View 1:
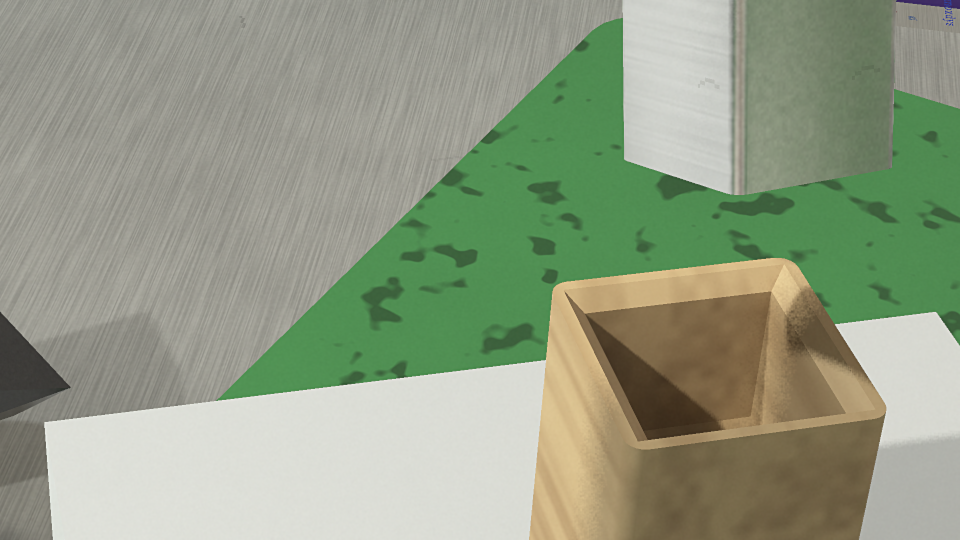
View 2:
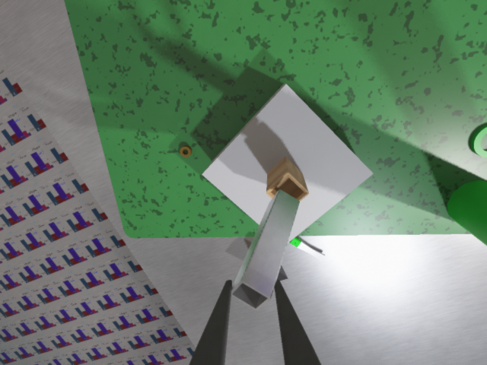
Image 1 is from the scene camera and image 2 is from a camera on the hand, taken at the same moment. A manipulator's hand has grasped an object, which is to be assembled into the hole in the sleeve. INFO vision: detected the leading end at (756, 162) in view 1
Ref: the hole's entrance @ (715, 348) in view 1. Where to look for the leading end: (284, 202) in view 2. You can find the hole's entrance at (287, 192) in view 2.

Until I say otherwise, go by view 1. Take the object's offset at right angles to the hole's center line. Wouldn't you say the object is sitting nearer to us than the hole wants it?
No
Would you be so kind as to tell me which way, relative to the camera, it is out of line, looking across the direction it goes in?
Away from the camera
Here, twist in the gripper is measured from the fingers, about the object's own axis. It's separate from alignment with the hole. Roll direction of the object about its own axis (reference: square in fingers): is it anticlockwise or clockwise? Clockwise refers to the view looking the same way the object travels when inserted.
clockwise
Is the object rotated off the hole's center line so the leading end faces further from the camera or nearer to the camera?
nearer
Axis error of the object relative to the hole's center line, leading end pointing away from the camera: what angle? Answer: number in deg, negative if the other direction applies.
-19
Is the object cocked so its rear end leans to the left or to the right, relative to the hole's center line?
left
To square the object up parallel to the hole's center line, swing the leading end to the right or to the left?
left
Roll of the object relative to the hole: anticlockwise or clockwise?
anticlockwise
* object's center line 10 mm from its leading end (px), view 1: (757, 64)
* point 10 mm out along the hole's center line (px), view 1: (726, 271)
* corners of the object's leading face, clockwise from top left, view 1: (618, 158), (774, 132), (898, 167), (735, 196)
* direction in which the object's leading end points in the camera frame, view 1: [0.03, 0.96, 0.27]
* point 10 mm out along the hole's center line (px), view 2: (288, 197)
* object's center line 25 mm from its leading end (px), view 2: (276, 222)
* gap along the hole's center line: 21.2 mm
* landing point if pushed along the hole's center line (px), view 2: (283, 192)
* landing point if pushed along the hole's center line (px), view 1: (730, 329)
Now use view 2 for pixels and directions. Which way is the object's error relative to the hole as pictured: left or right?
Left
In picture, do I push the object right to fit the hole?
Yes
